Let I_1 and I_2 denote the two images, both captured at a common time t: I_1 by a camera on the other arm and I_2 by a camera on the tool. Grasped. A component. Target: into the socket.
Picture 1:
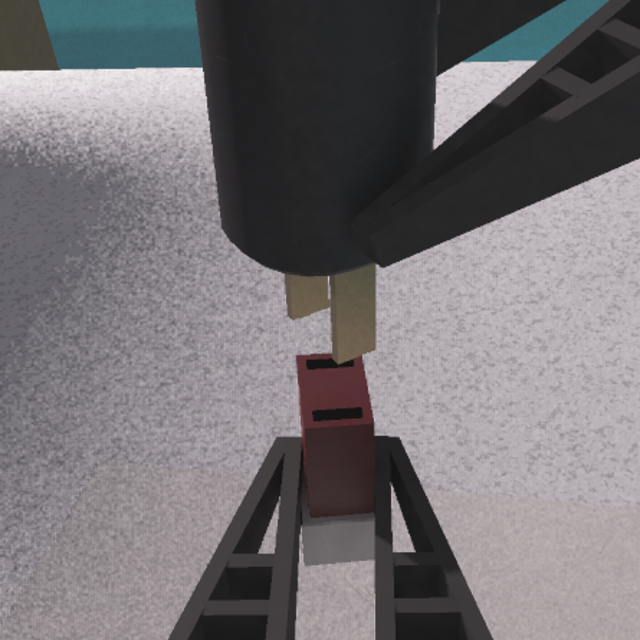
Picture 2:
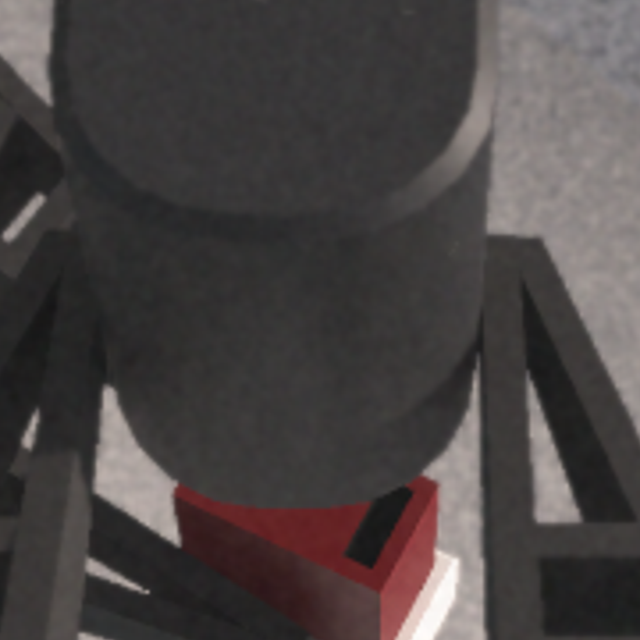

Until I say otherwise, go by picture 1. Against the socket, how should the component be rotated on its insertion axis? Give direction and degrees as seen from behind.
Clockwise 26°
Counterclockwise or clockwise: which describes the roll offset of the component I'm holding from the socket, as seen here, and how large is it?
Counterclockwise, 26°.
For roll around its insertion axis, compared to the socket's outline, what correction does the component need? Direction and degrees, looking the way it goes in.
Clockwise 26°
